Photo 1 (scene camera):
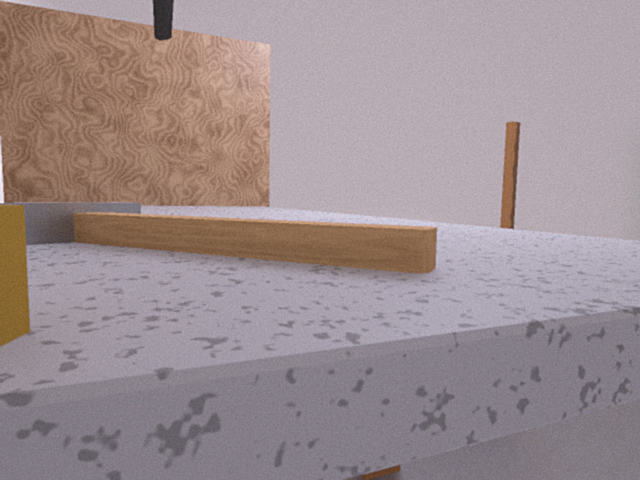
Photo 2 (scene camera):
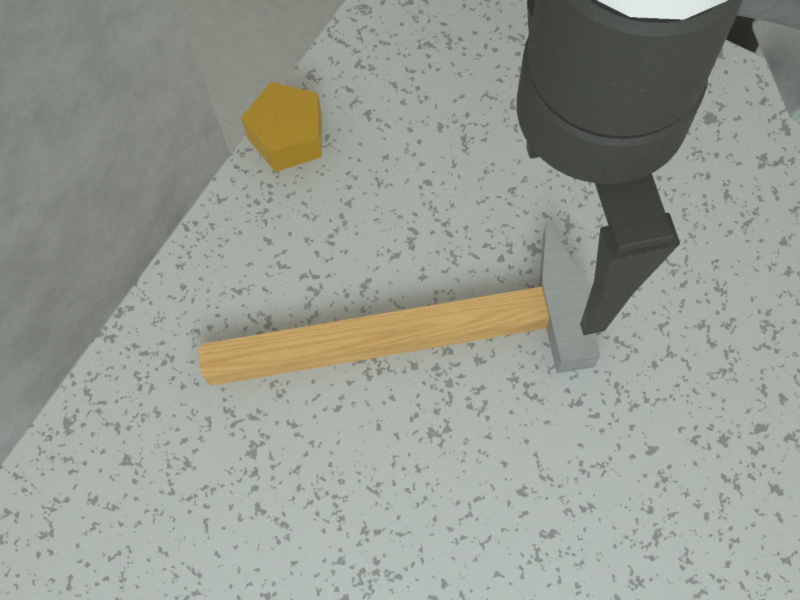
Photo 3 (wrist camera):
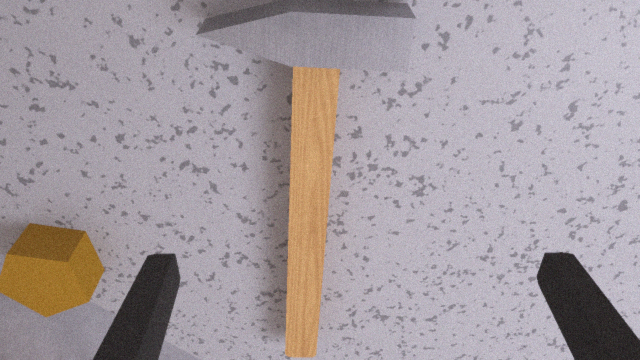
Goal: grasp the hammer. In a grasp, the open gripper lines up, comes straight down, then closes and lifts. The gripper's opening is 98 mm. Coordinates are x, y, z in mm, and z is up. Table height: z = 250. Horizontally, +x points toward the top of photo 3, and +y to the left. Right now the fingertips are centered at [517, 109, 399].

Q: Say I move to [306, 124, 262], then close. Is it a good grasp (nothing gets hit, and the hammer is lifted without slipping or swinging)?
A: No

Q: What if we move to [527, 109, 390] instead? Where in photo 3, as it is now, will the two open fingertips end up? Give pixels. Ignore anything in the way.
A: [179, 217] and [537, 216]

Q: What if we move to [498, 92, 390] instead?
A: [250, 291] and [569, 290]

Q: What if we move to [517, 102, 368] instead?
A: [219, 197] and [523, 197]
